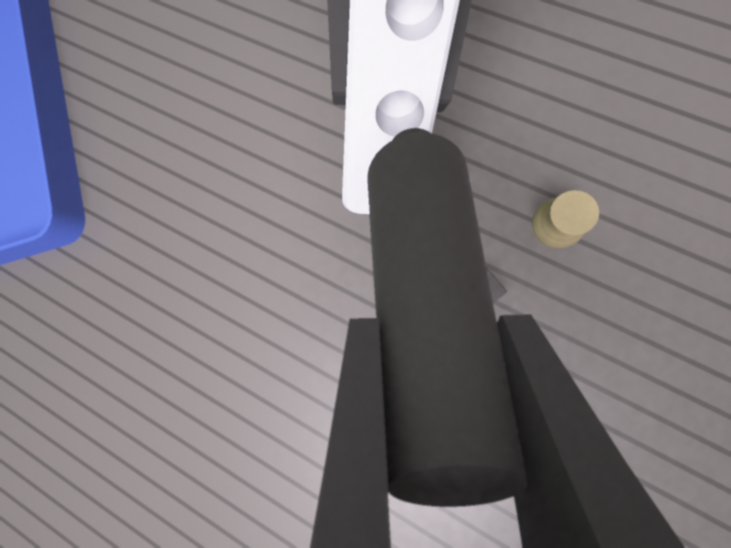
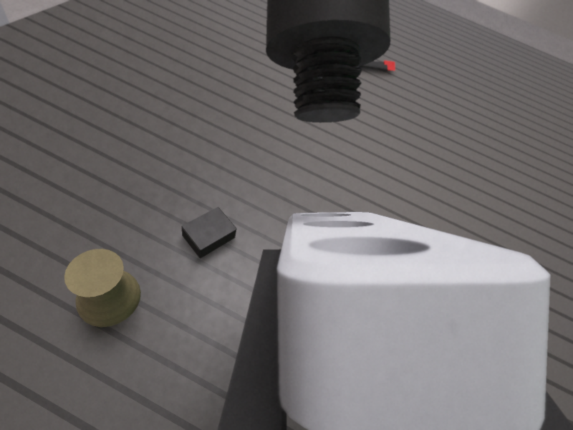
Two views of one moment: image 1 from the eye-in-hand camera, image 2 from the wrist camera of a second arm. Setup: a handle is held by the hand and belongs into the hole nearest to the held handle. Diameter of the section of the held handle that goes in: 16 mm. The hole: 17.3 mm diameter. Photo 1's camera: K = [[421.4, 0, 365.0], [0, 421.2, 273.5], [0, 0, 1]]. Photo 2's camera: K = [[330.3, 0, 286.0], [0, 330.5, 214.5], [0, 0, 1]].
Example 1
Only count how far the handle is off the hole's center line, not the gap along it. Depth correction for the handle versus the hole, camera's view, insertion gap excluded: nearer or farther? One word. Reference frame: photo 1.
farther
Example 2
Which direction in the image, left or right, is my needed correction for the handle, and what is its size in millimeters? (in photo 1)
Left, 3.1 mm
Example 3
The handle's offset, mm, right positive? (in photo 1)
3.1 mm
